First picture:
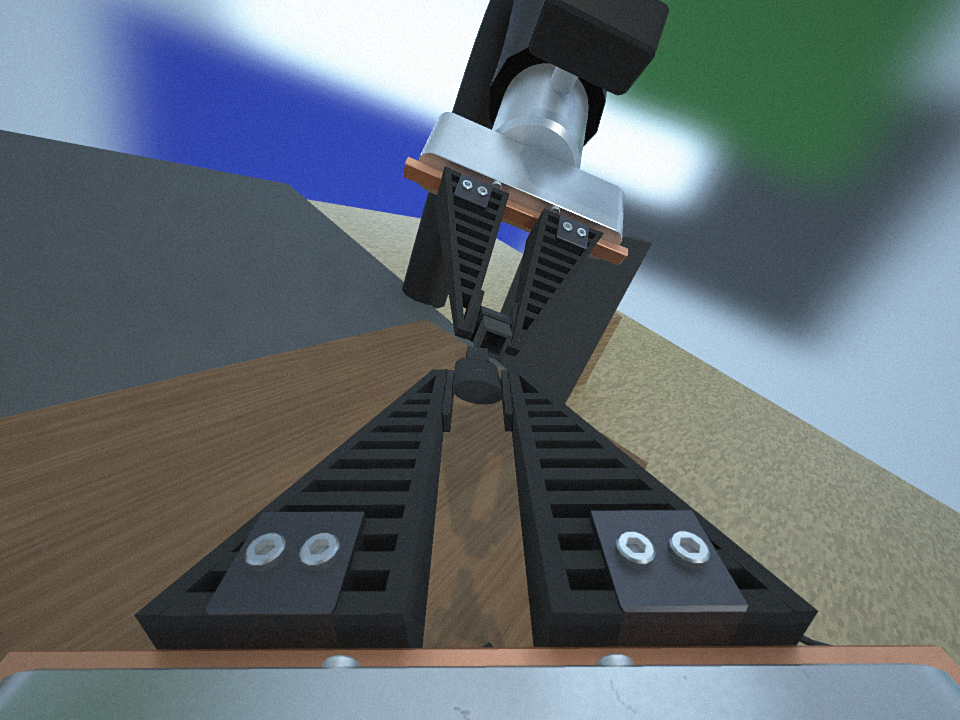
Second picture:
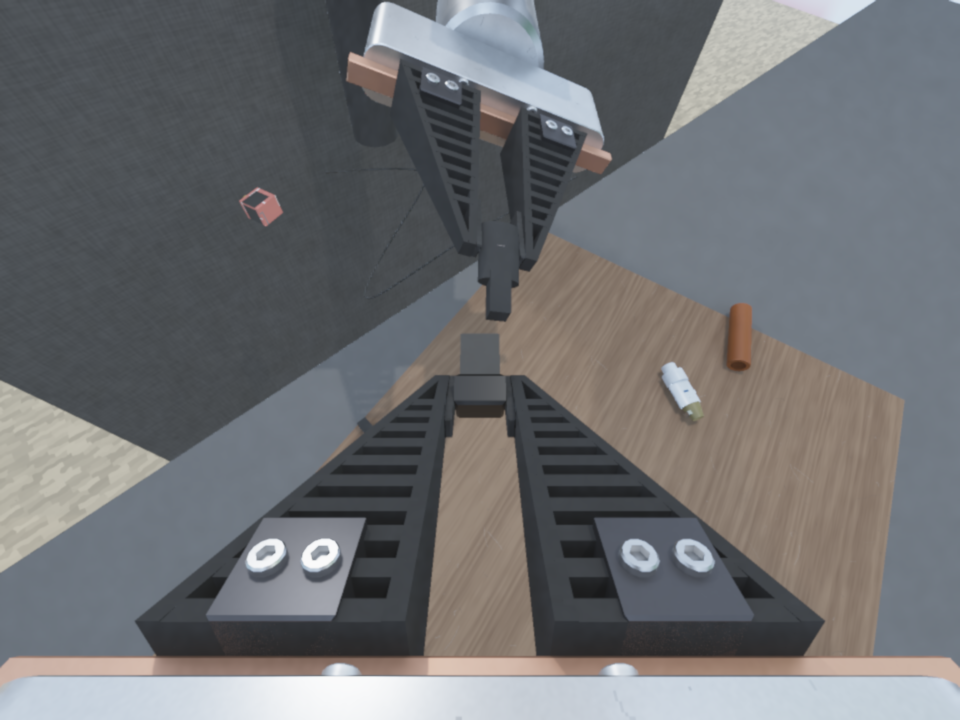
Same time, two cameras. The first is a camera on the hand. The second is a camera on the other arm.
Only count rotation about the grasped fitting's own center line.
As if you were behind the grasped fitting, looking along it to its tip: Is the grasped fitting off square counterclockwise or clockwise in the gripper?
clockwise
